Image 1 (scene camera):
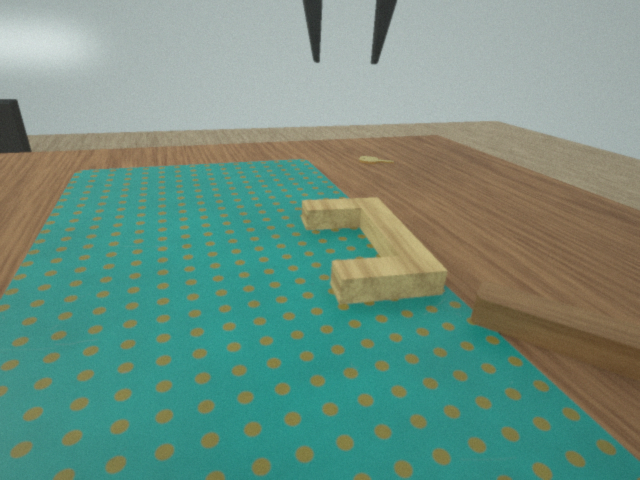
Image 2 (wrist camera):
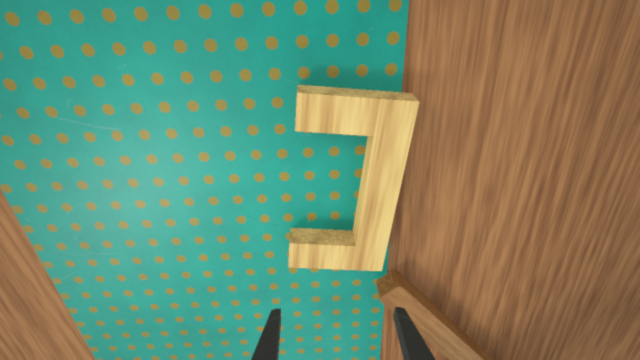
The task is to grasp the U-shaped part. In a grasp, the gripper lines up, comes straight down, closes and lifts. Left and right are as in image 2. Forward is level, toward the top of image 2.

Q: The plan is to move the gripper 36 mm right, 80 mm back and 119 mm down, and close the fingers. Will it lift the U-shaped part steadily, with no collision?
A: No.

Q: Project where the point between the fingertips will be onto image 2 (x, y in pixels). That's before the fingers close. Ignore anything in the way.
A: (372, 254)

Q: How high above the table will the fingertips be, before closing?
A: 13 mm

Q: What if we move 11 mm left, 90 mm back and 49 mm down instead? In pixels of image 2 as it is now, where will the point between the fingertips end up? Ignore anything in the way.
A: (308, 350)

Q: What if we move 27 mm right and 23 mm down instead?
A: (400, 263)

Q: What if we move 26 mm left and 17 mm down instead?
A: (264, 277)

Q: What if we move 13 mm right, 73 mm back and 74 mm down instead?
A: (346, 296)
